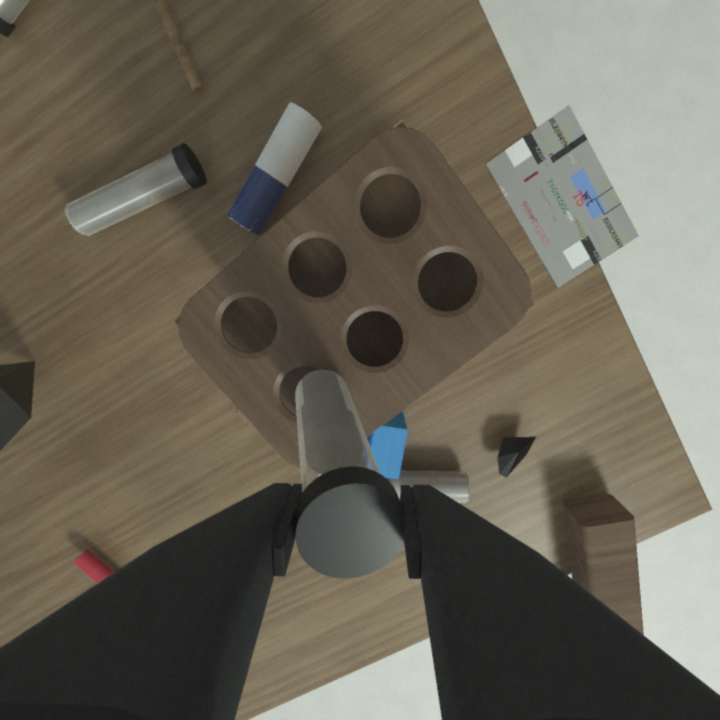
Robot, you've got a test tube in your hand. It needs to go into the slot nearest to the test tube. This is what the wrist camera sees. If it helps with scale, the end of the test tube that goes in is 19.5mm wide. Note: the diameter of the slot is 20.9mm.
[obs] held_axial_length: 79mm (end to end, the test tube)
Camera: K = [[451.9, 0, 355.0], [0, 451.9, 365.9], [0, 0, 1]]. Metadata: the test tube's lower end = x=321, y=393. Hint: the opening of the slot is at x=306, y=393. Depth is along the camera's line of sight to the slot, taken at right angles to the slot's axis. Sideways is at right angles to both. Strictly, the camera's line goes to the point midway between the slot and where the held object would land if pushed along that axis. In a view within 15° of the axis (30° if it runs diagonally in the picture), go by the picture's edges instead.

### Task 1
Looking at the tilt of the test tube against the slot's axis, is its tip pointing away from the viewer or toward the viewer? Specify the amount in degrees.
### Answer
Toward, 1°
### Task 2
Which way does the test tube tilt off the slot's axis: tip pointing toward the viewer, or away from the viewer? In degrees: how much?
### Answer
Toward, 1°
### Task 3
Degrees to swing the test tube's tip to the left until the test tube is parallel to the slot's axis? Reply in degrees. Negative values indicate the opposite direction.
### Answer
-12
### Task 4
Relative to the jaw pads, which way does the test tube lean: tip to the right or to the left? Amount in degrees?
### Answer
Left, 10°
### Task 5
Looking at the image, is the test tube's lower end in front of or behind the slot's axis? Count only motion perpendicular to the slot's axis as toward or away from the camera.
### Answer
In front
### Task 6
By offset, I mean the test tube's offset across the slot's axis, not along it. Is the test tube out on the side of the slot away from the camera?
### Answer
No
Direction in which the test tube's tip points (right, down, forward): [-0.15, -0.31, 0.94]
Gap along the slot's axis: 1.9 mm
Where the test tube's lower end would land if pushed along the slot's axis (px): x=322, y=392
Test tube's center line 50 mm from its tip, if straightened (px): x=302, y=448
